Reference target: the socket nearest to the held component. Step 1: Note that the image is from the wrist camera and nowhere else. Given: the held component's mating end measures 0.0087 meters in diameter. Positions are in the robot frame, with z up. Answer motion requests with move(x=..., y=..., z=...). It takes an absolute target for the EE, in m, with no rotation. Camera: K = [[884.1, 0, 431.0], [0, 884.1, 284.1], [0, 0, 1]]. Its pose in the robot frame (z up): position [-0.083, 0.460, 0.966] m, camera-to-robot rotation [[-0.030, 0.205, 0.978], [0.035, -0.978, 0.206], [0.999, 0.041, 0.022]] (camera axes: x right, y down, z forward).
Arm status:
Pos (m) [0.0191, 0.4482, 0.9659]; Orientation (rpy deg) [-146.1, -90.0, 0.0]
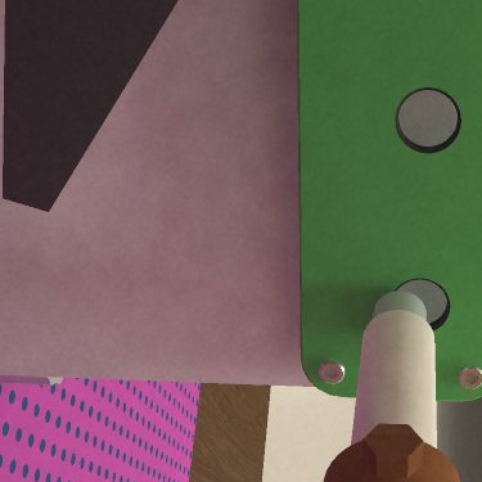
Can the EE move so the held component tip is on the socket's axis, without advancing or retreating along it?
move(x=0.0186, y=0.4490, z=0.9691)
